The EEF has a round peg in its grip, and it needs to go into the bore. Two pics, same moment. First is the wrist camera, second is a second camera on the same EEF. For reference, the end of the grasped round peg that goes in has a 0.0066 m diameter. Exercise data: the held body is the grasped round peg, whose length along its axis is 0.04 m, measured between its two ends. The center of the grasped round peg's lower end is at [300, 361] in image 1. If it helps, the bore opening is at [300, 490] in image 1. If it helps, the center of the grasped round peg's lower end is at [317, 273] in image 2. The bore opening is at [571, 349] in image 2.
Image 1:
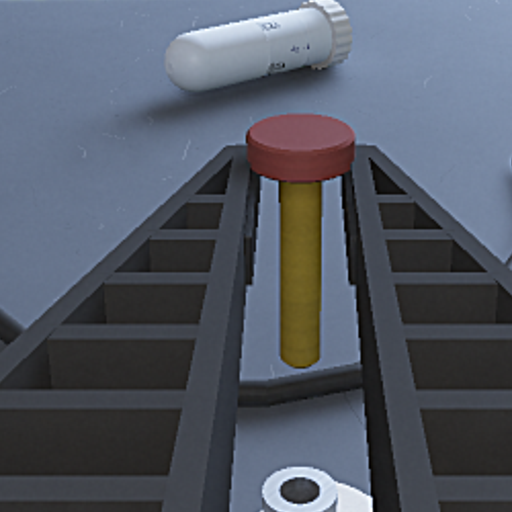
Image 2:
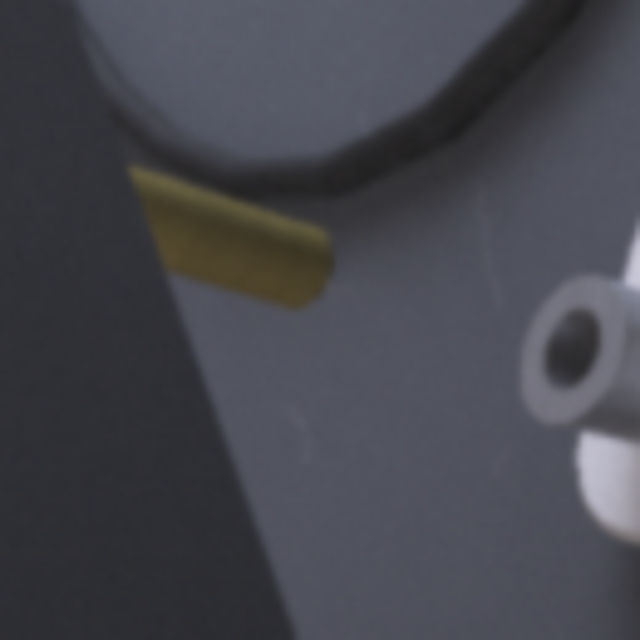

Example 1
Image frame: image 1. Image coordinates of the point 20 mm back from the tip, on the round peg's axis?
[300, 251]
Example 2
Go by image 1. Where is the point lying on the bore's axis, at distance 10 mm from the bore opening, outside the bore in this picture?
[300, 442]
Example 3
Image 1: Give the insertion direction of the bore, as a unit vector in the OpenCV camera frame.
[0.00, 0.92, 0.39]
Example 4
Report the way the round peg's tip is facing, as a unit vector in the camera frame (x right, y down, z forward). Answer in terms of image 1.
[0.00, 0.92, 0.40]
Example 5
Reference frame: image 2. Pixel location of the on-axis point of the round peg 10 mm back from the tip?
[206, 238]
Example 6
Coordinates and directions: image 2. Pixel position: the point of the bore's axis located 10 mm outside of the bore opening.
[478, 322]
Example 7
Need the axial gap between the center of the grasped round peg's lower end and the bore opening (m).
0.0258
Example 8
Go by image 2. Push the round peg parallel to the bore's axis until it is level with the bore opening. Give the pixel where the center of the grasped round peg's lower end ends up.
[571, 349]
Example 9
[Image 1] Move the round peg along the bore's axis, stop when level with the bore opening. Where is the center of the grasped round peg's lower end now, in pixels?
[300, 490]
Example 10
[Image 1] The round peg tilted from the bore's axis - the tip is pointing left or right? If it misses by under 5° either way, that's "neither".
neither
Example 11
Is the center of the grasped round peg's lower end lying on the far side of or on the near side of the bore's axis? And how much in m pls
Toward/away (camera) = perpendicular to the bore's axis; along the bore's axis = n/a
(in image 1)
0.0000 m
